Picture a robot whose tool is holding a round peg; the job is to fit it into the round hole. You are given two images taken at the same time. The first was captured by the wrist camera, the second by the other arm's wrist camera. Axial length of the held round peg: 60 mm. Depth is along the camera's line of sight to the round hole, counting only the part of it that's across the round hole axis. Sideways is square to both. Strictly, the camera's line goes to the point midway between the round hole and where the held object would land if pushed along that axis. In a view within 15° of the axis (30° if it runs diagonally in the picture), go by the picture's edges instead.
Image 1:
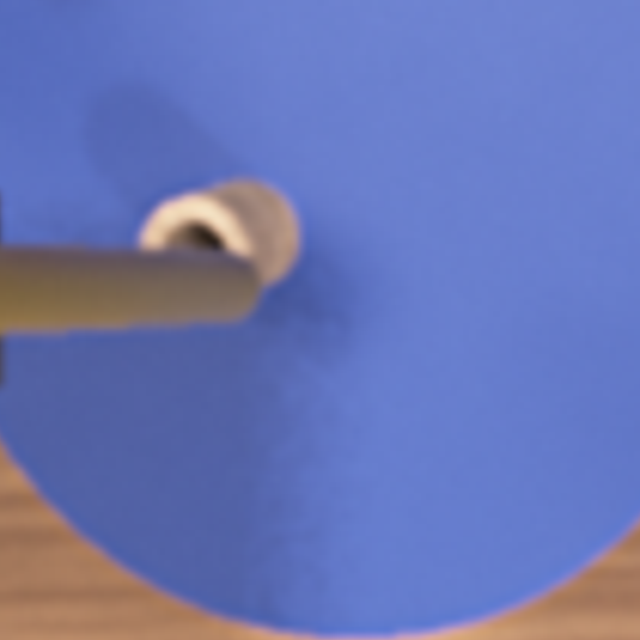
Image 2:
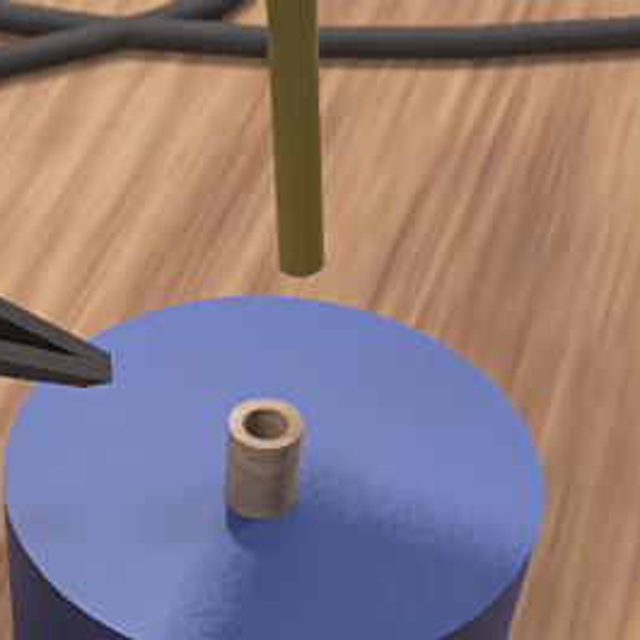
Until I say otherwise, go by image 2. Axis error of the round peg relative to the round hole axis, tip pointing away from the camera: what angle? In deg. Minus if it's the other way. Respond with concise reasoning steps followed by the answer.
Tip at (301, 267)
20 mm back along its center line: (295, 92)
If it were straight, that would be at (319, 102)
The difference has a component of 11.0 px farther from the camera
At about 5.47 px/mm, that's 11.0 / 5.47 = 2.0 mm
Its tail end leans asin(2.0 / 20) = 6° that way, so its tip points closer to the camera
Final answer: -6

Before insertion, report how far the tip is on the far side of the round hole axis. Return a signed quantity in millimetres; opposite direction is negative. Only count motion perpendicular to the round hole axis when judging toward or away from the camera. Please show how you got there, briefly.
Image 2: tip at (301, 267), round hole at (266, 423)
Image 1: tip at (227, 285), round hole at (194, 255)
Let g be the gap along the axis, d the offset away from image 2's camera, and s the offset to the right in image 2
s ≈ 2.1 mm
In image 2 it looks 17.0 mm out along the axis: 0.74 g + 0.67 d - 0.01 s = 17.0
In image 1 it looks -1.3 mm out along the axis: 0.38 g - 0.92 d + 0.07 s = -1.3
Solving: g = 15.7 mm, d = 8.1 mm
Final answer: 8.1

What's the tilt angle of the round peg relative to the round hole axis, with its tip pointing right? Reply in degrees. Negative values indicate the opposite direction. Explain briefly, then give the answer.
Tip at (301, 267)
20 mm back along its center line: (295, 92)
If it were straight, that would be at (319, 102)
The difference has a component of 25.8 px left
At about 10.05 px/mm, that's 25.8 / 10.05 = 2.6 mm
Its tail end leans asin(2.6 / 20) = 7° that way, so its tip points right
Final answer: 7
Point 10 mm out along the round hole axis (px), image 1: (144, 276)
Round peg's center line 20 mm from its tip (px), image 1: (132, 287)
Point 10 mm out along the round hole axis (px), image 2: (272, 354)
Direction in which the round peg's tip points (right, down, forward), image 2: [0.14, 0.73, 0.67]
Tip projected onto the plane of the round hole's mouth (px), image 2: (289, 378)
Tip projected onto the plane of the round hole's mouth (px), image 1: (302, 252)
